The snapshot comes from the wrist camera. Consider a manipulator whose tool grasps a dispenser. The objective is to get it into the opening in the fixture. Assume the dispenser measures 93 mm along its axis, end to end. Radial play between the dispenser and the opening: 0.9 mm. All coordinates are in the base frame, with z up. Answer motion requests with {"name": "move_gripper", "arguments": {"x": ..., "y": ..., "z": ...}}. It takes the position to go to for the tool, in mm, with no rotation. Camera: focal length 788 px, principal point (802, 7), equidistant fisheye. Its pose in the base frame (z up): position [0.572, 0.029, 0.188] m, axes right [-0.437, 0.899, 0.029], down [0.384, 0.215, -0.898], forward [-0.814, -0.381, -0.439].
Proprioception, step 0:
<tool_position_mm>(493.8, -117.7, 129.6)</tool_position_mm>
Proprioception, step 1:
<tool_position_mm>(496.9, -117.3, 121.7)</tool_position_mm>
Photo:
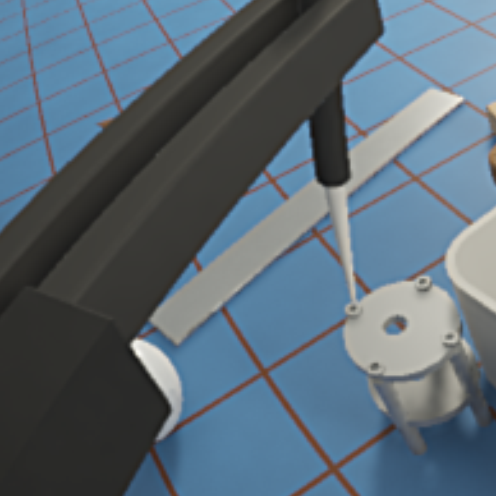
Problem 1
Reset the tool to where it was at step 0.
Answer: {"name": "move_gripper", "arguments": {"x": 493.8, "y": -117.7, "z": 129.6}}

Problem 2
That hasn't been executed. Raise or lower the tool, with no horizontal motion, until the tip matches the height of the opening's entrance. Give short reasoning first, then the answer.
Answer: Now at (496.9, -117.3, 121.7)
Move by (0.0, 0.0, -13.0)
x: 496.9 + 0.0 = 496.9
y: -117.3 + 0.0 = -117.3
z: 121.7 - 13.0 = 108.7
=> {"name": "move_gripper", "arguments": {"x": 496.9, "y": -117.3, "z": 108.7}}
